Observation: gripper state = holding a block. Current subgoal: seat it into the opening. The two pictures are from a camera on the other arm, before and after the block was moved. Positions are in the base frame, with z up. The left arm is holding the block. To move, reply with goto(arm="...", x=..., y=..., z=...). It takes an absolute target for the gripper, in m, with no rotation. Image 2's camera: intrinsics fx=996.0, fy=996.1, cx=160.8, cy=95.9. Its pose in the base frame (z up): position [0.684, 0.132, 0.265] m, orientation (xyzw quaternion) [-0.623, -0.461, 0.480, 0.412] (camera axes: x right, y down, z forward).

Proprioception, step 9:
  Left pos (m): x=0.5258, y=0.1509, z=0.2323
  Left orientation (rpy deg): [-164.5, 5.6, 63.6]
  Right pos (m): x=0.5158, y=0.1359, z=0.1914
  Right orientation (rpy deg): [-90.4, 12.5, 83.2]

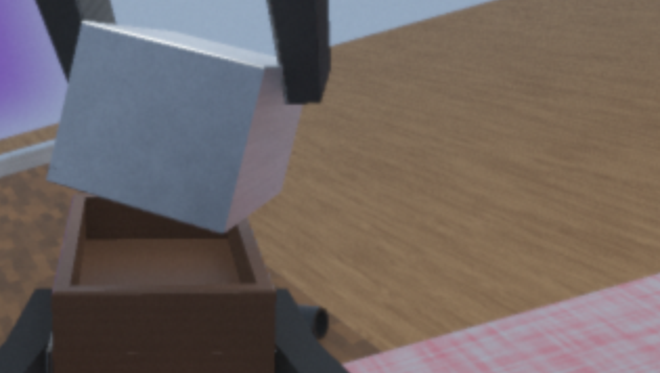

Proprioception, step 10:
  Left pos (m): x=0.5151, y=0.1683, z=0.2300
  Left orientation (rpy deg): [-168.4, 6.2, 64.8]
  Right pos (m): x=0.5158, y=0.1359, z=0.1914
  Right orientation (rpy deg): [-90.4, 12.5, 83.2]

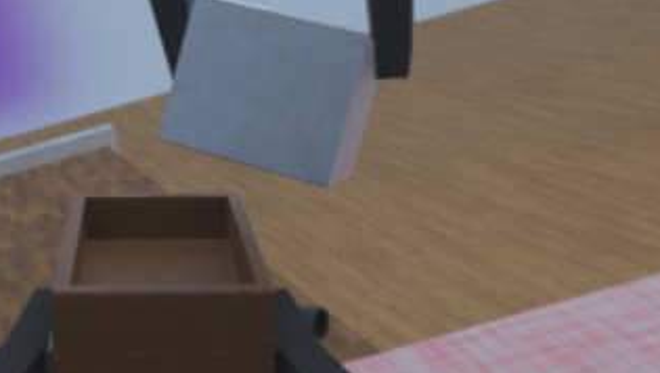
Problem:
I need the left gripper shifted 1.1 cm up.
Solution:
goto(arm="left", x=0.5151, y=0.1683, z=0.2410)
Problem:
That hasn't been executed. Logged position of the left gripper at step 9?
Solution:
x=0.5258, y=0.1509, z=0.2323
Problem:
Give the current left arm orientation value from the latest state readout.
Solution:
[-168.4, 6.2, 64.8]
